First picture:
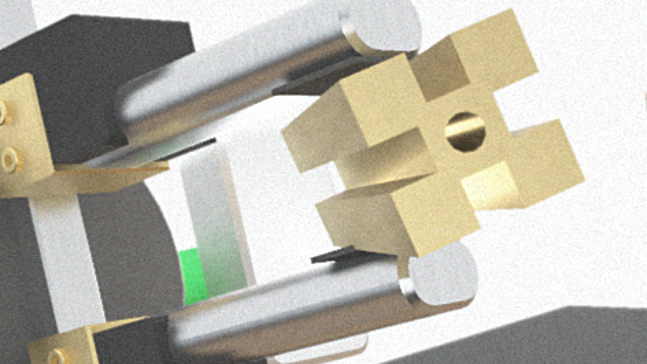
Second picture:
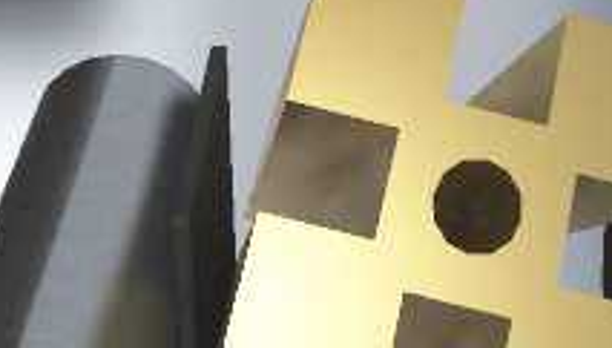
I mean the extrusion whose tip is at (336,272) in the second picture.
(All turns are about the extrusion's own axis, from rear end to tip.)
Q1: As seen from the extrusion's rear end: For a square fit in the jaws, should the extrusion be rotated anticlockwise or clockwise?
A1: Anticlockwise
